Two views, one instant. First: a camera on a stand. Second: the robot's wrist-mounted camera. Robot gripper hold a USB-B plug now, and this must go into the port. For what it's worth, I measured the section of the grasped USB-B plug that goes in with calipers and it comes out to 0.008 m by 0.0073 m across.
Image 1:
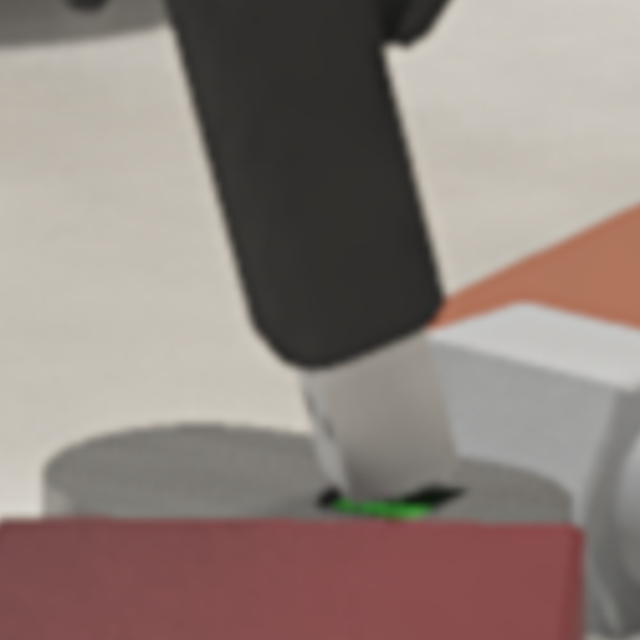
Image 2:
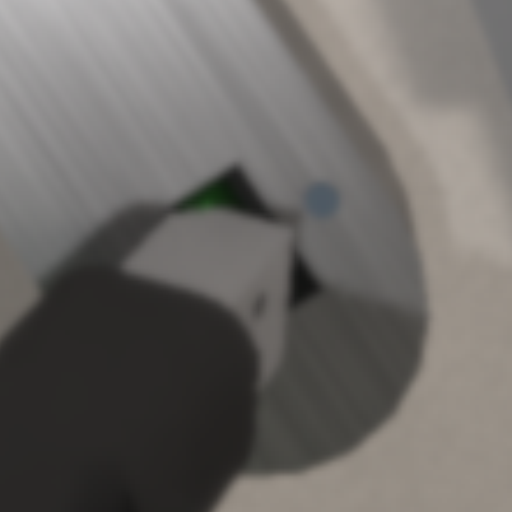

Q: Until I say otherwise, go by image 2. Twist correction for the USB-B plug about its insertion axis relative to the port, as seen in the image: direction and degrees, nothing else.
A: counterclockwise 40.9°
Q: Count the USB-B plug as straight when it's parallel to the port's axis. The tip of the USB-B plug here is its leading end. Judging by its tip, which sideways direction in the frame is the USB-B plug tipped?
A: Right
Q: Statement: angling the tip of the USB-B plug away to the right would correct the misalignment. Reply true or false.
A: false
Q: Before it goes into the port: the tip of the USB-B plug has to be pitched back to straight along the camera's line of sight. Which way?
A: Away from the lens
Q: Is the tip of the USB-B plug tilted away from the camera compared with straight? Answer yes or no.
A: no
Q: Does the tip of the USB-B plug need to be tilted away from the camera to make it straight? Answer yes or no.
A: yes
